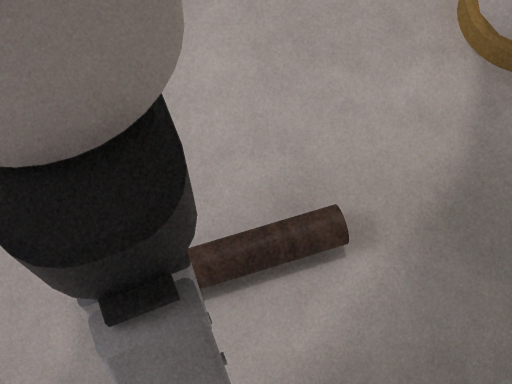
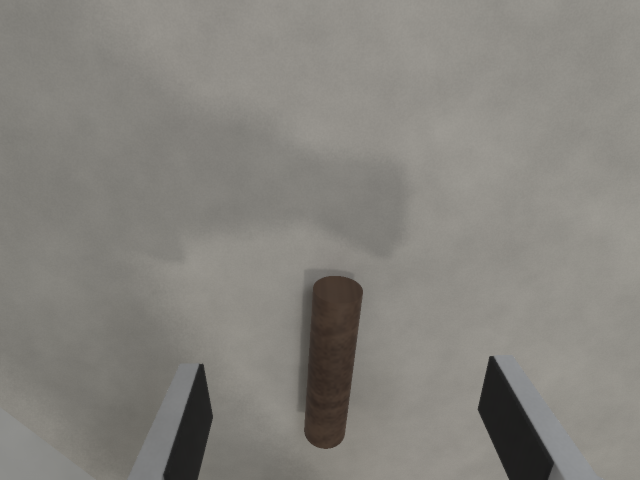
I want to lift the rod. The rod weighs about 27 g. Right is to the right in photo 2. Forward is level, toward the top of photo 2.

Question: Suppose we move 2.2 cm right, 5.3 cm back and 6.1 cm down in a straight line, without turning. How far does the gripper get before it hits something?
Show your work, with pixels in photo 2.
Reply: Path of the gripper's tip: (346, 387) to (377, 372)
Height above the table: 8.0 cm to 1.9 cm
Nothing is in the way.
Answer: All the way
